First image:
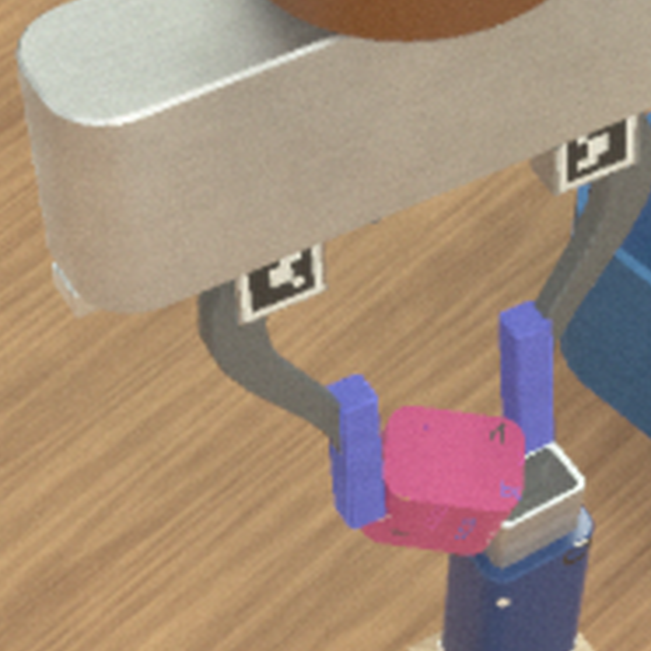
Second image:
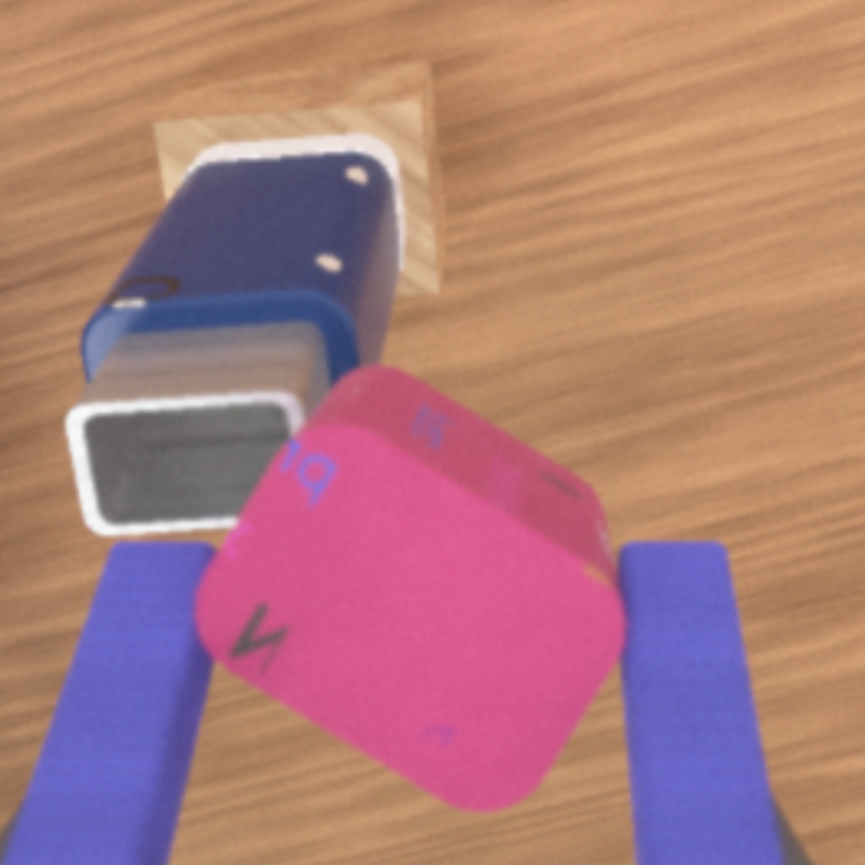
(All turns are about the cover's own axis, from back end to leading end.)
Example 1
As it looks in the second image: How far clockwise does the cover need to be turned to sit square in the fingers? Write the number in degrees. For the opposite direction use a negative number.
-31
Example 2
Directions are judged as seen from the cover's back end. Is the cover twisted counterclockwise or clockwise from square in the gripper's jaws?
Clockwise
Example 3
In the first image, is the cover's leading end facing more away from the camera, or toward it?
Away
